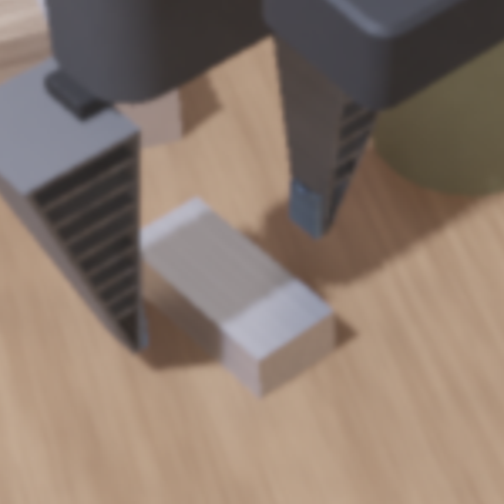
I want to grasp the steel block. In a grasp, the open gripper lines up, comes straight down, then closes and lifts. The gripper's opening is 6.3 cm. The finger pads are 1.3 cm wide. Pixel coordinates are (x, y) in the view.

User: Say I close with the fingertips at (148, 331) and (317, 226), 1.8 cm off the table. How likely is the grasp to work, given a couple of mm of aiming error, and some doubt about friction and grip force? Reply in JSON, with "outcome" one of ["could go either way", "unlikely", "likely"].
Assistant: {"outcome": "could go either way"}
